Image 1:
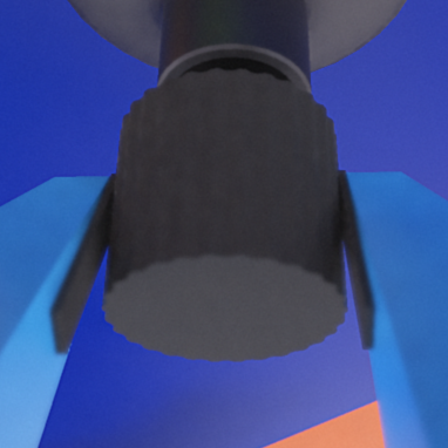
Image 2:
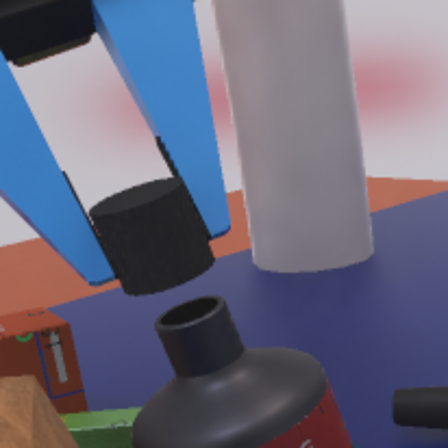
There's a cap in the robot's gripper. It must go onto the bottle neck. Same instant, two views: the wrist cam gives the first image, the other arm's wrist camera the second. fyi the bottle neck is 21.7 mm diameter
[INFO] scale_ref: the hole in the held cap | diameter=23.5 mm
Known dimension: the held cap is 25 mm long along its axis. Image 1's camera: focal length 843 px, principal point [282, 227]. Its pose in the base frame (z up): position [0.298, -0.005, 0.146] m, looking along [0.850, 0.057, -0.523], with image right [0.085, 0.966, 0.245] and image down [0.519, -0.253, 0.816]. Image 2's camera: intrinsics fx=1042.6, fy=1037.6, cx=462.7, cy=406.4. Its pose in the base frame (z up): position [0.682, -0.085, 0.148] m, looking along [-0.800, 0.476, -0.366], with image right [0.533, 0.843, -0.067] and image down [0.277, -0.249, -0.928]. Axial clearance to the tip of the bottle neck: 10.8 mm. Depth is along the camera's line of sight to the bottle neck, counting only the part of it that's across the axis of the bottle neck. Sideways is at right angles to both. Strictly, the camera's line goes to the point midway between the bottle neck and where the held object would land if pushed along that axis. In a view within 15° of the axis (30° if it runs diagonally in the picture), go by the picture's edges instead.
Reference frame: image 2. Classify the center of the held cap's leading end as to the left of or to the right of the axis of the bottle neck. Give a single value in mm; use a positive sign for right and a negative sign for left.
-0.9
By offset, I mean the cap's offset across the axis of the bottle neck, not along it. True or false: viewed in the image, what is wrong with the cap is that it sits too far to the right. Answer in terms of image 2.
False
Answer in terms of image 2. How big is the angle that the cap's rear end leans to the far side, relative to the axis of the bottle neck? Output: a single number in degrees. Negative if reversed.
0
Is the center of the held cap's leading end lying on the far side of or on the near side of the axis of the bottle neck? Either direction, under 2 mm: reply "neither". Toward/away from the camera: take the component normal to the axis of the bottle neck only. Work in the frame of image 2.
far side
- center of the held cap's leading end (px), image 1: [229, 141]
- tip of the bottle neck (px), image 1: [234, 100]
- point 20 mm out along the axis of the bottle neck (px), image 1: [232, 222]
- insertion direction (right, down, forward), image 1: [-0.02, -0.85, 0.52]
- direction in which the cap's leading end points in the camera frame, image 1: [-0.02, -0.85, 0.52]
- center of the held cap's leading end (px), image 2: [170, 274]
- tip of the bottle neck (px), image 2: [189, 311]
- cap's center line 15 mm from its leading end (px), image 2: [149, 227]
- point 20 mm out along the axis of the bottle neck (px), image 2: [162, 248]
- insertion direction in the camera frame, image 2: [0.26, 0.85, 0.46]
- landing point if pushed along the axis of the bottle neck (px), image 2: [184, 308]
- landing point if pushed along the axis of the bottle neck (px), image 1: [230, 77]
